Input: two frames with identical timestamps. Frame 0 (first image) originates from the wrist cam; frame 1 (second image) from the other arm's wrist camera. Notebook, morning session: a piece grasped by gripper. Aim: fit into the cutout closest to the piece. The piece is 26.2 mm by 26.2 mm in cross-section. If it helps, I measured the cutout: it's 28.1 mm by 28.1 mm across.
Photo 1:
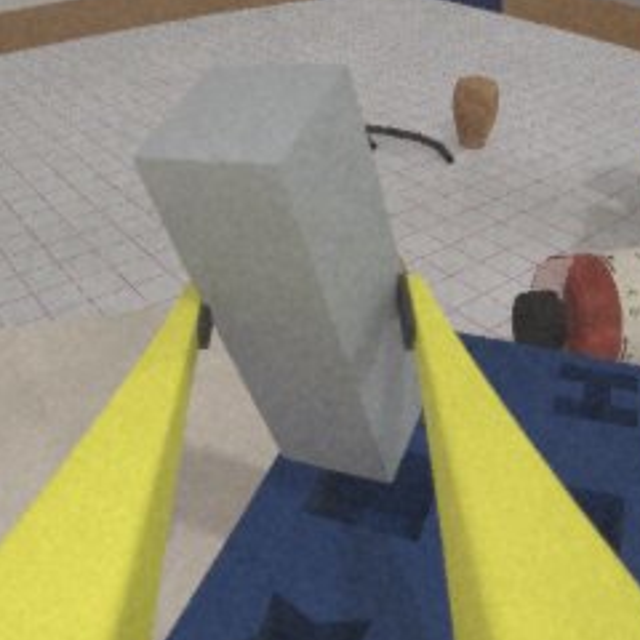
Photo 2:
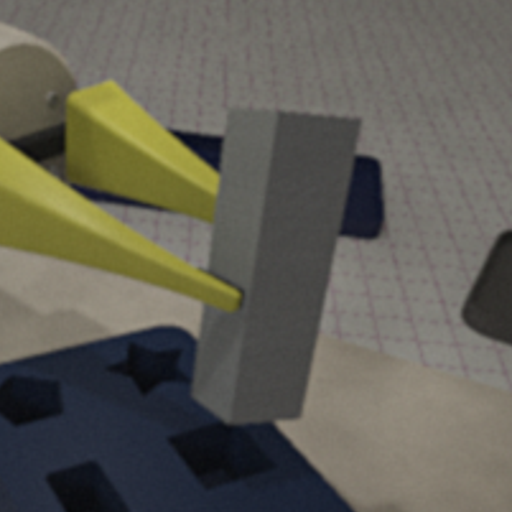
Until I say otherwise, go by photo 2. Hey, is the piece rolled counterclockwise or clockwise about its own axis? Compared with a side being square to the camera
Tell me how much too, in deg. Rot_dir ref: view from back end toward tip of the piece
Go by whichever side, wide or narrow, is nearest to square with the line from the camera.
counterclockwise, 33°

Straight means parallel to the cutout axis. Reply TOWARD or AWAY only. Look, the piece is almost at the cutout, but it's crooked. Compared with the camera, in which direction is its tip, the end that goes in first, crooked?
TOWARD

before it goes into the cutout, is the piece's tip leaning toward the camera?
yes

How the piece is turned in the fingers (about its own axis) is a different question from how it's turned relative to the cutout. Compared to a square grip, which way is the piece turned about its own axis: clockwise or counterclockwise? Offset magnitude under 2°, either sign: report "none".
clockwise

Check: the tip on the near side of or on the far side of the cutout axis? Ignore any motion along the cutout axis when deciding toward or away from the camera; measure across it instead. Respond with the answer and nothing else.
far side

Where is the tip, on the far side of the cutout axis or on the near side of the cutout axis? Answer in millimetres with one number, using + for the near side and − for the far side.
-3
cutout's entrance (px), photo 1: (376, 485)
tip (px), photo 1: (357, 422)
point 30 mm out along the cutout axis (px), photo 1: (384, 390)
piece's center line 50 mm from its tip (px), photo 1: (299, 266)
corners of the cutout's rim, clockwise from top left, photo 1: (339, 434), (446, 459), (418, 542), (299, 511)
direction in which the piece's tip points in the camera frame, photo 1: [0.27, 0.75, 0.60]
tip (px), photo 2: (244, 407)
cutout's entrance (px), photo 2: (220, 452)
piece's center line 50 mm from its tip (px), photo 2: (271, 245)
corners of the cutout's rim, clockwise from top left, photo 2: (165, 437), (233, 417), (277, 467), (205, 490)
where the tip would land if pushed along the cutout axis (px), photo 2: (235, 449)
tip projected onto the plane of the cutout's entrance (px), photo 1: (354, 477)
